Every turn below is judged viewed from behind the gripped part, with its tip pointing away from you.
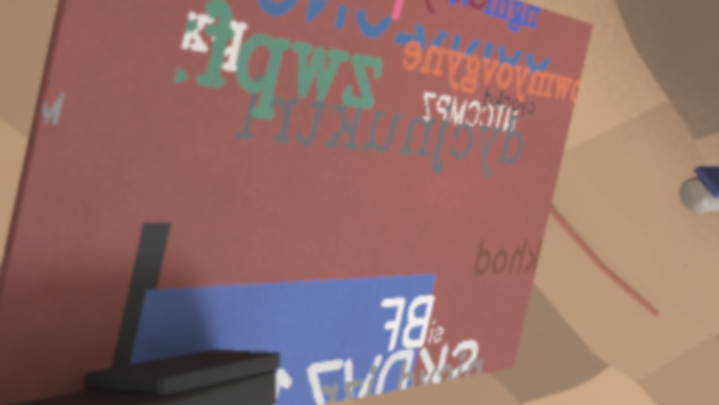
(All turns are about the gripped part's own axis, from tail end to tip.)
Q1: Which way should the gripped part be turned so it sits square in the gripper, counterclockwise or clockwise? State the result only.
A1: counterclockwise
